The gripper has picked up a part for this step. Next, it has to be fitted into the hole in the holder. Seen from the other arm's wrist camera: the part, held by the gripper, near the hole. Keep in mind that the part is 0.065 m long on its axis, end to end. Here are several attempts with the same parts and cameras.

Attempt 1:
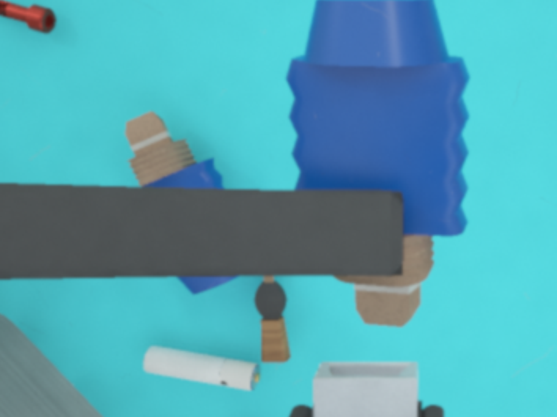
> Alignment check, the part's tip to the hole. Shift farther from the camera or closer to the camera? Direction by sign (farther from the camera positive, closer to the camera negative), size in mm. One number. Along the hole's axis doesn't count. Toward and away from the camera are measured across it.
-4
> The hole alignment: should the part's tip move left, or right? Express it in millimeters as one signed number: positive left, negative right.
+4
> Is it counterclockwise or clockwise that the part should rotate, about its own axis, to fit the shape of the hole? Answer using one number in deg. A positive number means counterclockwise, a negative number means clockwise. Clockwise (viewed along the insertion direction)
+10.5
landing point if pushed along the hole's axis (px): (386, 362)
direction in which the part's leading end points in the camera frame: [0.00, 0.93, 0.37]

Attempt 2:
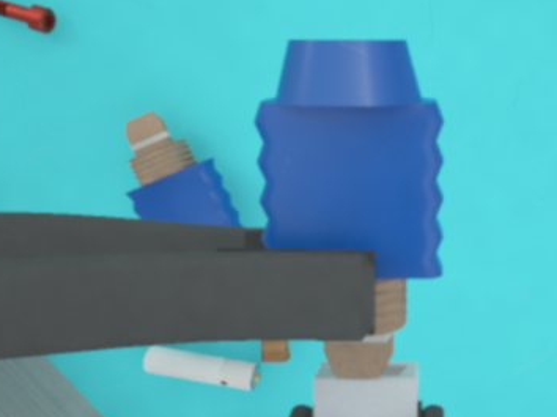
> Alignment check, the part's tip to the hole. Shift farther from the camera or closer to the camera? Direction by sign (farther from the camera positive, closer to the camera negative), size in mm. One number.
+4
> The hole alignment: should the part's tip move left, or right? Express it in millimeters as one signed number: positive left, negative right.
-2
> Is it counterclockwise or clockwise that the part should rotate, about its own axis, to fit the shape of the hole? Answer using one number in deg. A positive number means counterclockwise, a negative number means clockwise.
0.0
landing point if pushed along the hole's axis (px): (358, 376)
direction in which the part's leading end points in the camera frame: [0.00, 0.96, 0.29]

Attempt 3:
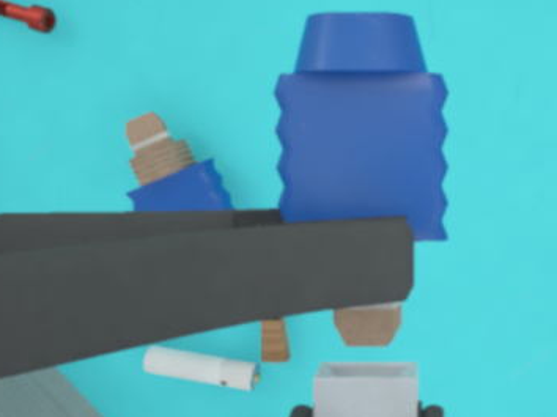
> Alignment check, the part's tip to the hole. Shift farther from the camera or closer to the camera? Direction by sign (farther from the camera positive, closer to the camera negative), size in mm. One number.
0
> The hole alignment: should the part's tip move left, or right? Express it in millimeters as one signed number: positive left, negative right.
0
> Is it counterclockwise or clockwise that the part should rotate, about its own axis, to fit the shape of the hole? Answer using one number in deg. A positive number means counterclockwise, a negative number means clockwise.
0.0
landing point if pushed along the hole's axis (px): (367, 368)
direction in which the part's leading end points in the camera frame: [0.00, 0.99, 0.16]

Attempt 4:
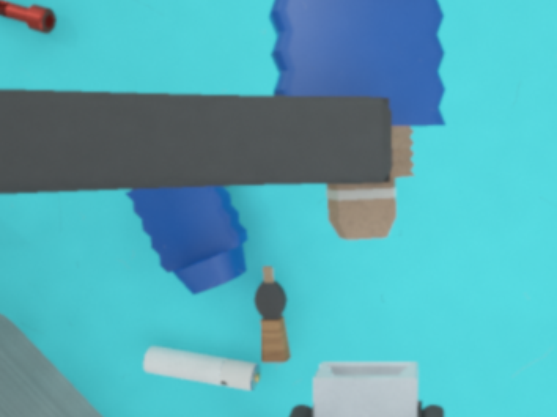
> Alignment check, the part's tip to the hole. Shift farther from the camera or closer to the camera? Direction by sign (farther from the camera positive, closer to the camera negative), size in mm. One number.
-3
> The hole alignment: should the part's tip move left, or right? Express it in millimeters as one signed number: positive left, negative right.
0
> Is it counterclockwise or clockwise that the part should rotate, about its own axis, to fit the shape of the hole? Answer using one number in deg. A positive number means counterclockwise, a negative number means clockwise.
-15.9
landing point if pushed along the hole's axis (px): (367, 364)
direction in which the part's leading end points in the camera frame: [0.02, 0.99, 0.16]
